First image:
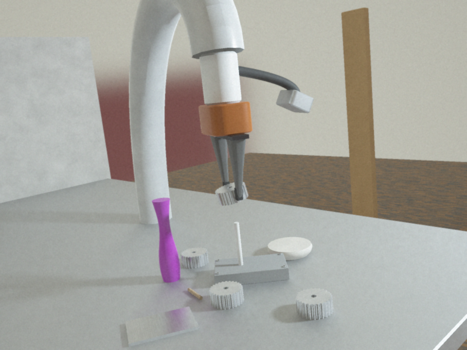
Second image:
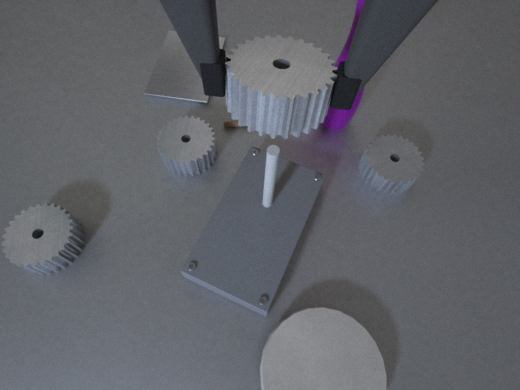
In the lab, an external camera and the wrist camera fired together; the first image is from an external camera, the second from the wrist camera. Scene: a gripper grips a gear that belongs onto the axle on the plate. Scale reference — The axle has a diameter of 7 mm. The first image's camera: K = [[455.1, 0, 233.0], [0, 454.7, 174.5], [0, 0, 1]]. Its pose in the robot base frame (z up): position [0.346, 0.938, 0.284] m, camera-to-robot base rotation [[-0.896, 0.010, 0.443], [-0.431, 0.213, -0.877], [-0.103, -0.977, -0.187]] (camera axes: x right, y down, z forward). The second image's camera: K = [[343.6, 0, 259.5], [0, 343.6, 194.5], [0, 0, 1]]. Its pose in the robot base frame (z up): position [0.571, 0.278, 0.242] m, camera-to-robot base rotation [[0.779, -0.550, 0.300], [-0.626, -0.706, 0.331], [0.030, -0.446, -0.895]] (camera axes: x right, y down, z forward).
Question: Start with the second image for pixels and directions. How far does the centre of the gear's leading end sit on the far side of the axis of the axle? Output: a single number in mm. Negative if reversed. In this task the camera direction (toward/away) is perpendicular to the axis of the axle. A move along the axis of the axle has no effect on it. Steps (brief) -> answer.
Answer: The second image: leading end at (276, 103), axle at (273, 150)
The first image: leading end at (233, 199), axle at (236, 222)
Let g be the gap along the axis, d the offset away from the second image's camera, and s the offset to the right in the second image
s ≈ -0.9 mm
In the second image it looks 20.8 mm out along the axis: 0.56 g + 0.83 d = 20.8
In the first image it looks 34.2 mm out along the axis: 0.96 g - 0.09 d + 0.27 s = 34.2
Solving: g = 36.0 mm, d = 0.8 mm
Answer: +0.8

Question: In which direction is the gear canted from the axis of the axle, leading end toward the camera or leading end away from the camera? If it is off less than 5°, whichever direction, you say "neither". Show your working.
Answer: If it were straight, the gear would be seen about 42° from end-on
It's seen about 53° from end-on
Its top leans 53 - 42 = 11° away from the camera, so its leading end points toward the camera
Answer: toward
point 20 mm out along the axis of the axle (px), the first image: (235, 209)
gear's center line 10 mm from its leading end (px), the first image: (231, 193)
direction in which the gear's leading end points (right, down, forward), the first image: [0.29, 0.93, 0.23]
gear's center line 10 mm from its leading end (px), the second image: (279, 84)
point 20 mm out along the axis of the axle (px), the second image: (275, 127)
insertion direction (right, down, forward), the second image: [-0.03, 0.45, 0.89]
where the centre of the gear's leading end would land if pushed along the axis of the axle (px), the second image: (271, 149)
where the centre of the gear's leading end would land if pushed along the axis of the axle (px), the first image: (236, 222)
